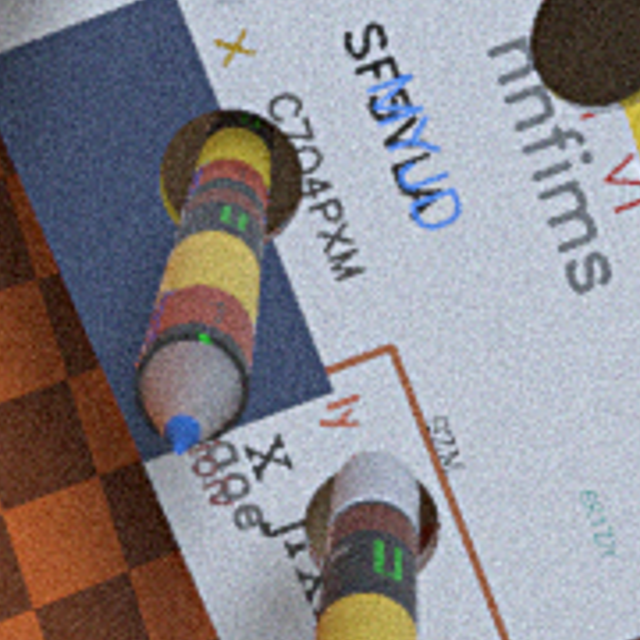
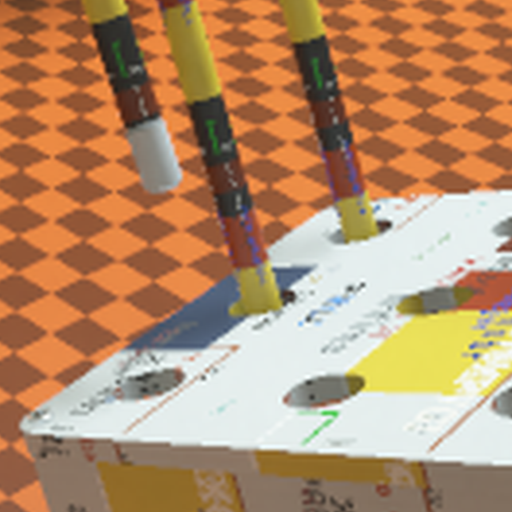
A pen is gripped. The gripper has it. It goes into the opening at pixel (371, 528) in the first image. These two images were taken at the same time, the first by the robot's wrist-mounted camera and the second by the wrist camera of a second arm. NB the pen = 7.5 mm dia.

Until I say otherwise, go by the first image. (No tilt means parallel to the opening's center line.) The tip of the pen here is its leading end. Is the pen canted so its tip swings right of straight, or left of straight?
Right
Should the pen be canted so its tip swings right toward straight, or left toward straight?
Left
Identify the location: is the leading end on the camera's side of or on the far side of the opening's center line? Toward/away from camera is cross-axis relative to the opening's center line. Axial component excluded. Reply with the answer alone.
Camera's side
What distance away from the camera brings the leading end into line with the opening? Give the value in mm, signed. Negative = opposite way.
15.4
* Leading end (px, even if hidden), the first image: (375, 488)
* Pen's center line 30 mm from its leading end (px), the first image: (367, 619)
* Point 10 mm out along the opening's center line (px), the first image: (374, 560)
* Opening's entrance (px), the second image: (149, 384)
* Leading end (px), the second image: (165, 188)
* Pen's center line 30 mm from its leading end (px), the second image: (115, 38)
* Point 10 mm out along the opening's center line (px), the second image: (134, 336)
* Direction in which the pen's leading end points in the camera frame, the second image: [0.33, 0.93, 0.16]
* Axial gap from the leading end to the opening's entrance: 34.1 mm
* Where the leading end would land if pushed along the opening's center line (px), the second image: (213, 353)
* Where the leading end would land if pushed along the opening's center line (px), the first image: (365, 385)
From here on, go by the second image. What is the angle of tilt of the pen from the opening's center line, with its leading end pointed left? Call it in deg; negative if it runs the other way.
-2
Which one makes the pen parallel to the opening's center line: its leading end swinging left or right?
Left
